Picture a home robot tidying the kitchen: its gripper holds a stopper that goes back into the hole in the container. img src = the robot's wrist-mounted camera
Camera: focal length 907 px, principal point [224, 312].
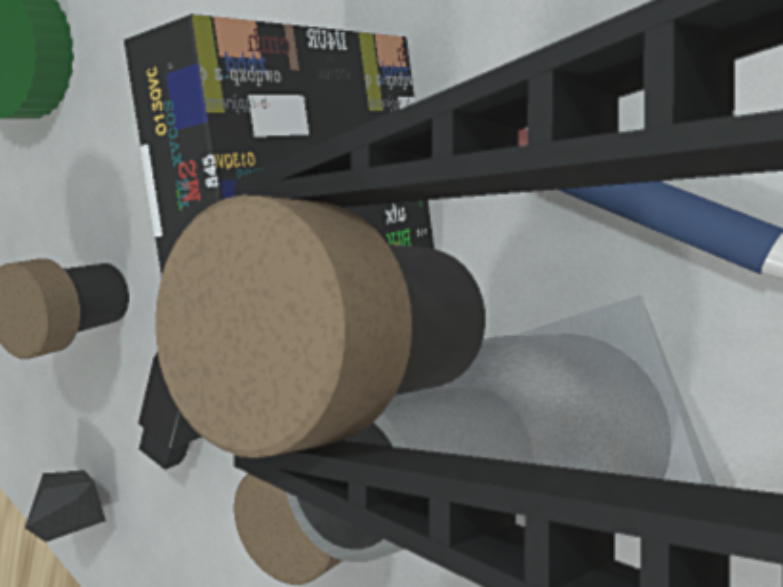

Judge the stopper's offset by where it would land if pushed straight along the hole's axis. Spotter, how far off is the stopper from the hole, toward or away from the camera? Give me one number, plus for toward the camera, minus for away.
+23.8 mm
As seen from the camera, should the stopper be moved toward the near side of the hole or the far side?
far
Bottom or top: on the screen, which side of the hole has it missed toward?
top
